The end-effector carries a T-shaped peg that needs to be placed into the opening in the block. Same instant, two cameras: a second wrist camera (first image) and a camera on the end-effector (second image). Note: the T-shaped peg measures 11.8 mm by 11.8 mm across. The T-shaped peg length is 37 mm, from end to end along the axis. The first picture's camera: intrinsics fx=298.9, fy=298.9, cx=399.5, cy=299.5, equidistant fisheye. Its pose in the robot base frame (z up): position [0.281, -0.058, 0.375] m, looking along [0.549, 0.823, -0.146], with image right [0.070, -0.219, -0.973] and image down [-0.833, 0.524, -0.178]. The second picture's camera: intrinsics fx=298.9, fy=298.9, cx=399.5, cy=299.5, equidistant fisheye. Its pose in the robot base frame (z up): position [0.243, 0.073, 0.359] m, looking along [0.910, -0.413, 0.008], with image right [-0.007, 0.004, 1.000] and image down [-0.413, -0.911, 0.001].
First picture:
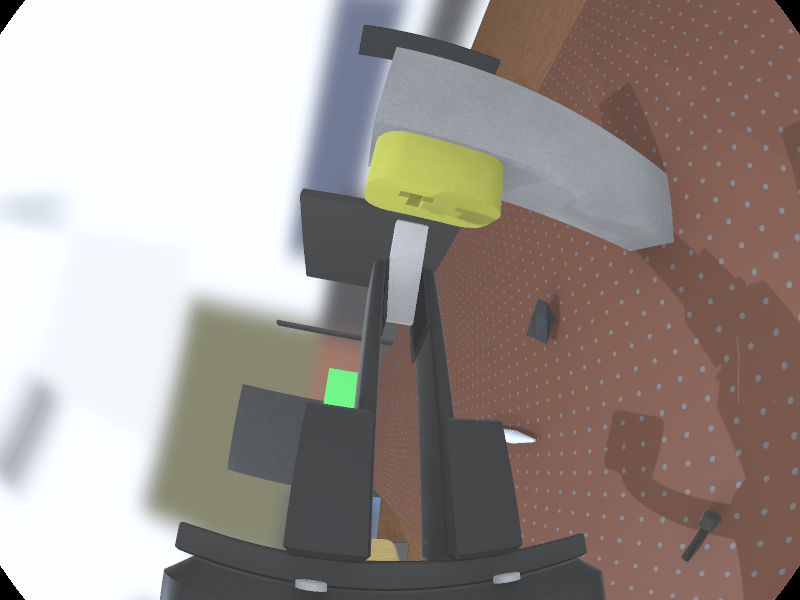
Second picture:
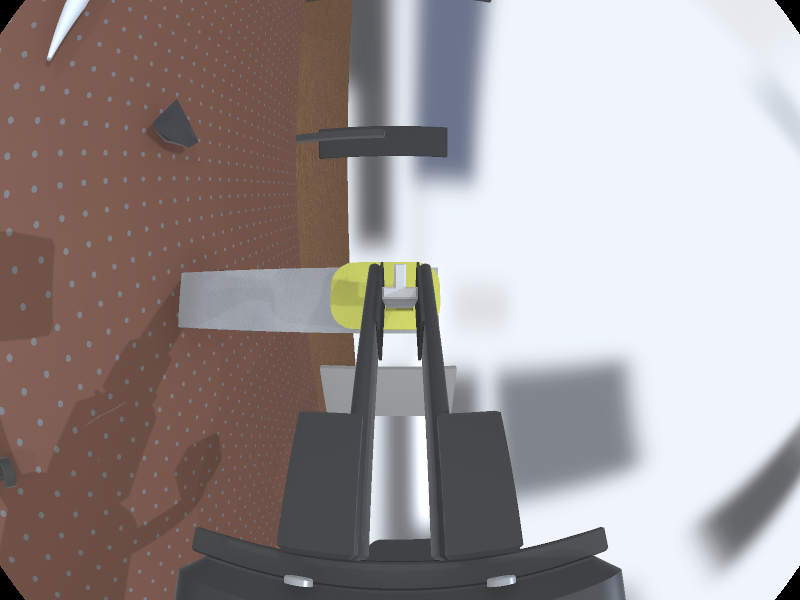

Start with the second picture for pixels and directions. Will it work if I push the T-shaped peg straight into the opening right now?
Yes. It's lined up and straight, so slide it straight in.
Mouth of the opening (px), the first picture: (415, 201)
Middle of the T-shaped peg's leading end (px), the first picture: (410, 226)
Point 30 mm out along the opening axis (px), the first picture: (402, 274)
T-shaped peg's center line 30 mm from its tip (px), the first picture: (397, 303)
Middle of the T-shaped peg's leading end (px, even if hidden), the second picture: (400, 295)
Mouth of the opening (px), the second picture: (399, 296)
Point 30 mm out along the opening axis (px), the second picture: (399, 287)
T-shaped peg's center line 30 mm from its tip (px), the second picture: (400, 284)
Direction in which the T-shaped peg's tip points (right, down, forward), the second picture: [0.00, 0.11, 0.99]
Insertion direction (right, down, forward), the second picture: [-0.01, 0.11, 0.99]
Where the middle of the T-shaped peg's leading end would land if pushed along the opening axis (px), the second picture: (399, 297)
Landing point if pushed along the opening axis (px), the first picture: (414, 200)
